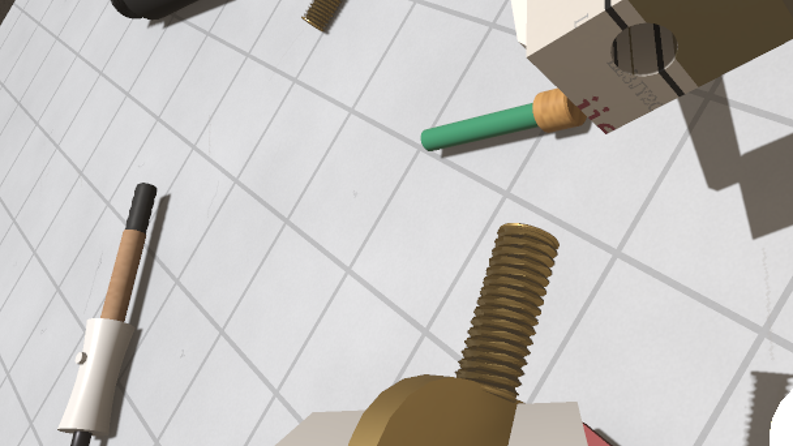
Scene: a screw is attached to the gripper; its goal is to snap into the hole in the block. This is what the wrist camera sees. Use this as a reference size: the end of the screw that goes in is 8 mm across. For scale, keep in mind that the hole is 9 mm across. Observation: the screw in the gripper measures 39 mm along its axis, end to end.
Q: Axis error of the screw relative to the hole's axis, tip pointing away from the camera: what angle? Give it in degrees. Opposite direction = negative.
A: -13
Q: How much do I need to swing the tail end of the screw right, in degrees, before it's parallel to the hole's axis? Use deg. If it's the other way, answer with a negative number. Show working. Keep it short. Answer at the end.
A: Tip at (529, 235)
20 mm back along its center line: (484, 391)
If it were straight, that would be at (528, 384)
The difference has a component of 48.6 px left
At about 8.88 px/mm, that's 48.6 / 8.88 = 5.5 mm
Its tail end leans asin(5.5 / 20) = 16° that way, so its tip points right
Final answer: 16
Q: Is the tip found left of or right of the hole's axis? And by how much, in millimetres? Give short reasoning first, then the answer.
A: Tip at (529, 235), hole at (644, 50)
Gap along the axis ≈ 24.4 mm
Pushed straight in, it lands at (531, 93)
Its miss has a component of 114.7 px left
Scale that way ≈ 7.34 px/mm
Offset = 114.7 / 7.34 = 15.6 mm
Final answer: 15.6 mm left
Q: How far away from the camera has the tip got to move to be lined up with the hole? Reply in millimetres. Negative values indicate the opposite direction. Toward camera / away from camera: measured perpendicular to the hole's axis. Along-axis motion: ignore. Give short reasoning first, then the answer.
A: Tip at (529, 235), hole at (644, 50)
Gap along the axis ≈ 24.4 mm
Pushed straight in, it lands at (531, 93)
Its miss has a component of 38.5 px away from the camera
Scale that way ≈ 5.59 px/mm
Offset = 38.5 / 5.59 = 6.9 mm
Final answer: -6.9
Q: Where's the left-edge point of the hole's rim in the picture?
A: (610, 51)
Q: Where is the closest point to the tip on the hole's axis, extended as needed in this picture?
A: (658, 196)
